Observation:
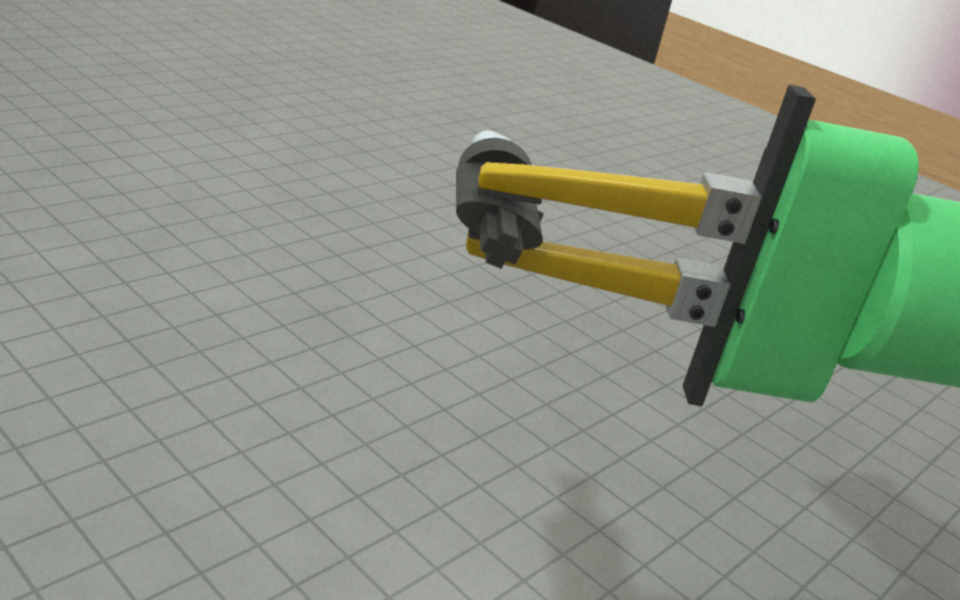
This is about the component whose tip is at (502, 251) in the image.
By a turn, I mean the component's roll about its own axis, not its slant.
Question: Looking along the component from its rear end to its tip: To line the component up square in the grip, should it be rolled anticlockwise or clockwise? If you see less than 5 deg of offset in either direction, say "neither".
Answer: clockwise
